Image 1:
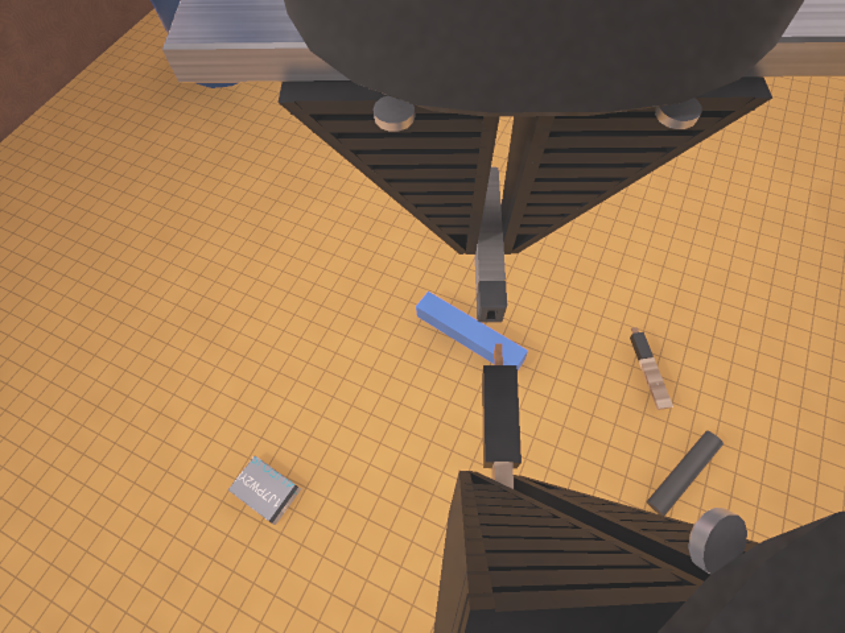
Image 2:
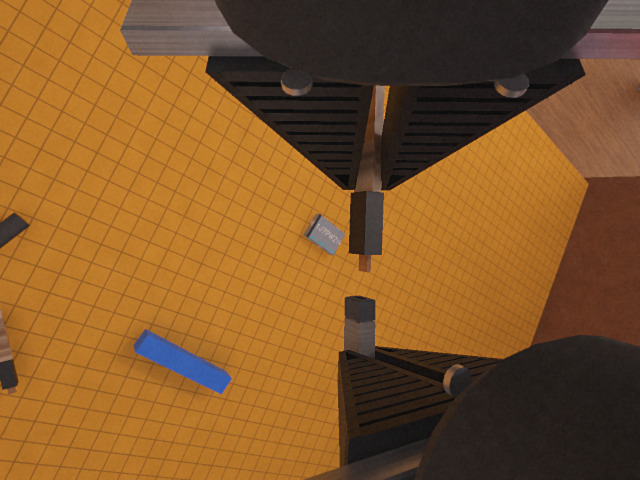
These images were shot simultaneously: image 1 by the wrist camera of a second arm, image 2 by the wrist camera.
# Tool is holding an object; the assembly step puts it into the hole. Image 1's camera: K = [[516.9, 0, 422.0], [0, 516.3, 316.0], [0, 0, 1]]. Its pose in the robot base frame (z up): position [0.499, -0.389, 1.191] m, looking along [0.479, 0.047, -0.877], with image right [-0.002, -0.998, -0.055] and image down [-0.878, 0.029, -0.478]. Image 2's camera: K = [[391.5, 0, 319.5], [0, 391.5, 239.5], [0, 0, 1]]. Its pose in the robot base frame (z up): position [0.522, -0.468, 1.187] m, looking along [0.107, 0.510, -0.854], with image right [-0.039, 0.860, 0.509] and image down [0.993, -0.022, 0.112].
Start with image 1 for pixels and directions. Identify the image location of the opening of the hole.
(491, 315)
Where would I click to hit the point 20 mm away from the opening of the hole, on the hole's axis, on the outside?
(496, 409)
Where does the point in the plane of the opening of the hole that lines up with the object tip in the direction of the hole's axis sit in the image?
(495, 309)
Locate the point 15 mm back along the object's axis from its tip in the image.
(500, 422)
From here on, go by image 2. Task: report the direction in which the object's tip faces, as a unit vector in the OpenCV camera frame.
[-0.03, 1.00, 0.02]
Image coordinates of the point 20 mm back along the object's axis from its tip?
(366, 202)
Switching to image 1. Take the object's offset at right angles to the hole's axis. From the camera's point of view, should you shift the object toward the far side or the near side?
The far side
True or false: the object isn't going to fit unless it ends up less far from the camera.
False
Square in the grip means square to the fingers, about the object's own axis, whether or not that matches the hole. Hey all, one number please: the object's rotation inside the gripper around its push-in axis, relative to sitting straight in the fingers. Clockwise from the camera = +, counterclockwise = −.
-32°
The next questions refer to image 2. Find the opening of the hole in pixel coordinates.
(359, 297)
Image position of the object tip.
(364, 271)
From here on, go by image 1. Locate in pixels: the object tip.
(498, 347)
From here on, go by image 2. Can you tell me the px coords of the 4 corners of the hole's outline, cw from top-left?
(353, 296), (358, 296), (366, 298), (361, 299)
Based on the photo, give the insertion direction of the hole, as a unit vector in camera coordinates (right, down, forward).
[-0.01, 1.00, 0.03]
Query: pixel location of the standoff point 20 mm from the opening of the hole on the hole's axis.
(360, 230)
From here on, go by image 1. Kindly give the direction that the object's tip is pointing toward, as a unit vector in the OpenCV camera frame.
[0.03, -0.91, 0.41]
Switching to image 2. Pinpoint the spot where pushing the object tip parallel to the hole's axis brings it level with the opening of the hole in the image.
(364, 299)
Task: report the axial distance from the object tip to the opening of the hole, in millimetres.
8 mm
